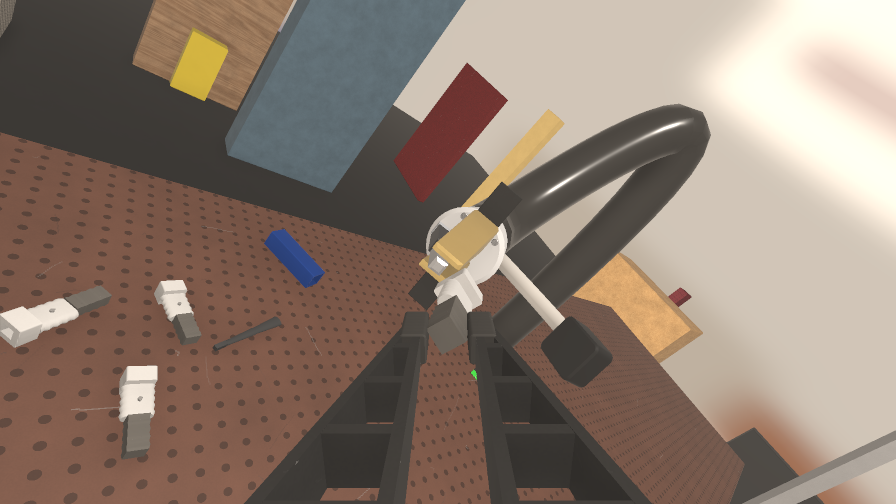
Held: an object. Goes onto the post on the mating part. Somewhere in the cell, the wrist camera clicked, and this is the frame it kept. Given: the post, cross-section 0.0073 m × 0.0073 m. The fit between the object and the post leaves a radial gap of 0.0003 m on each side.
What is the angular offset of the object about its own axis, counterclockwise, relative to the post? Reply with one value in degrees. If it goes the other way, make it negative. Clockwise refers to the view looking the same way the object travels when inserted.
-19
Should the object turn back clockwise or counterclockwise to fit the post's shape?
counterclockwise
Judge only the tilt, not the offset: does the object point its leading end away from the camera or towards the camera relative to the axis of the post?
Away
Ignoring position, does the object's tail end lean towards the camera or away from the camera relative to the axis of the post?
Towards
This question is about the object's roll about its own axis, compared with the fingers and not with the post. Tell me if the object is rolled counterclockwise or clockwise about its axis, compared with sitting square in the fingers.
Counterclockwise
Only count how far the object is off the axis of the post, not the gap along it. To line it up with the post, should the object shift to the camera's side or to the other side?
the camera's side
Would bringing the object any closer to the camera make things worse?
No
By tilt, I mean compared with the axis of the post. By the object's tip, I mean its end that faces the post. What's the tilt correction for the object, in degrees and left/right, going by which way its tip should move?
7° left
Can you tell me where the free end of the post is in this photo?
(438, 267)
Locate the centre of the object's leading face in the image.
(460, 289)
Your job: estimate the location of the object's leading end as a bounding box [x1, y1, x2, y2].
[436, 267, 483, 312]
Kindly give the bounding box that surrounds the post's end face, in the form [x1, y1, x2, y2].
[431, 261, 444, 272]
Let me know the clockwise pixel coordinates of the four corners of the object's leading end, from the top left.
(436, 283), (465, 267), (483, 296), (454, 312)
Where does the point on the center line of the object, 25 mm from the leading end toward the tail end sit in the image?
(454, 307)
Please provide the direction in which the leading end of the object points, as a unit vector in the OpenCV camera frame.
[0.12, -0.19, 0.98]
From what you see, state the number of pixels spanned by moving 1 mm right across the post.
2.1
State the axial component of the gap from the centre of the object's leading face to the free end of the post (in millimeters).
11.5 mm
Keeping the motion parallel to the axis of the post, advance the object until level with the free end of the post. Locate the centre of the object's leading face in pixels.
(459, 281)
